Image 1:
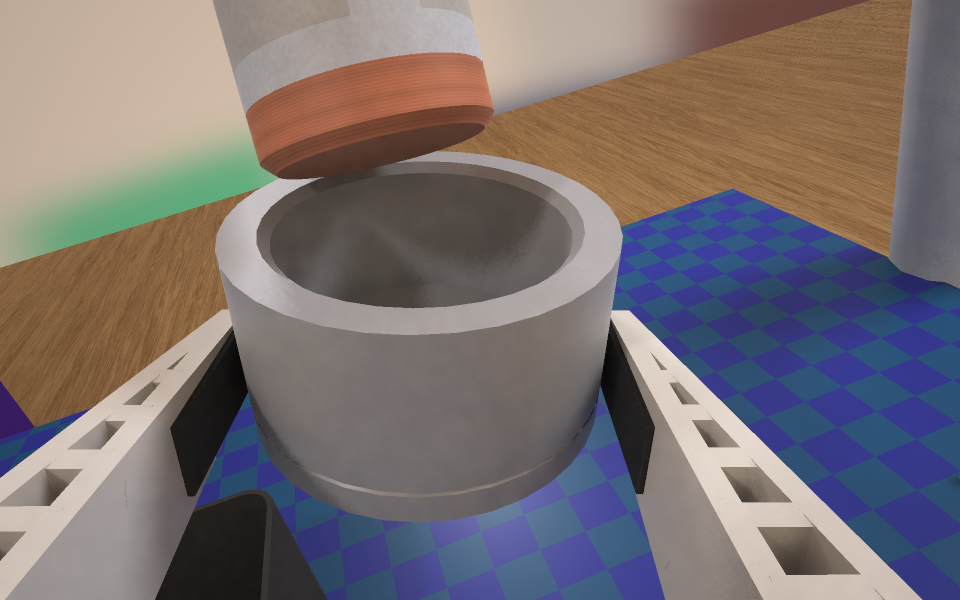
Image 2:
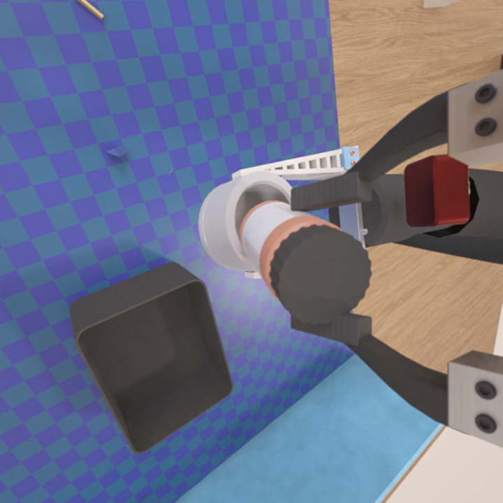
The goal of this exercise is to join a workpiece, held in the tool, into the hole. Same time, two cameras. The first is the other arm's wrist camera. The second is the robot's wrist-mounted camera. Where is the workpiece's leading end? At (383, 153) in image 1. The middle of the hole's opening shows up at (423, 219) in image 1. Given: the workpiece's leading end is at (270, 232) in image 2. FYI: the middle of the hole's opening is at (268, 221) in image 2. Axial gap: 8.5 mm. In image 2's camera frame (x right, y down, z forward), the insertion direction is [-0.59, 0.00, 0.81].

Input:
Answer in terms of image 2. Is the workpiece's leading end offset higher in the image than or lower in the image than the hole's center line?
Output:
lower
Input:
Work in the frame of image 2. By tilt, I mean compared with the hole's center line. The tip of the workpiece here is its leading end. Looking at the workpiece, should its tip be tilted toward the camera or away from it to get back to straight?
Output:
toward
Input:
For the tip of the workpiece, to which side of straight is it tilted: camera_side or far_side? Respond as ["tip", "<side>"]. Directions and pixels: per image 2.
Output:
["tip", "far_side"]
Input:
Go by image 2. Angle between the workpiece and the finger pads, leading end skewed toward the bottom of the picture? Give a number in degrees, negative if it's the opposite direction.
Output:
-18
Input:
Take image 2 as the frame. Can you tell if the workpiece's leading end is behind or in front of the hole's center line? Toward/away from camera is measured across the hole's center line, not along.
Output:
in front
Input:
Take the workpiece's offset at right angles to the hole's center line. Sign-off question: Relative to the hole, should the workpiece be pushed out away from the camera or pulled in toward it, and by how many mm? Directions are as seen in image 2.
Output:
Out away from the camera, 6.6 mm
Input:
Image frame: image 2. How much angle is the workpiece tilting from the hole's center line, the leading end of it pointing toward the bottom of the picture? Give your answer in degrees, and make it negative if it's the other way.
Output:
-14
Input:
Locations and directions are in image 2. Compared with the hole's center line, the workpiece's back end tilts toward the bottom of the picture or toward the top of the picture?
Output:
down
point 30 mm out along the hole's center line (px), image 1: (416, 15)
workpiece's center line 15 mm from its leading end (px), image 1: (358, 58)
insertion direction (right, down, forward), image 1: [-0.02, 0.84, 0.54]
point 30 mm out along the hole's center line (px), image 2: (304, 216)
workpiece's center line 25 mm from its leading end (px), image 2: (283, 243)
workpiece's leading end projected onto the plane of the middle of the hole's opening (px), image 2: (261, 233)
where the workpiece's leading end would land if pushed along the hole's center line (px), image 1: (386, 201)
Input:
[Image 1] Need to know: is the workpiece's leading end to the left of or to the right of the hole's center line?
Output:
left
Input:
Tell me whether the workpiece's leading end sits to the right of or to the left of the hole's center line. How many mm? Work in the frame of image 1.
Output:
5.9 mm left
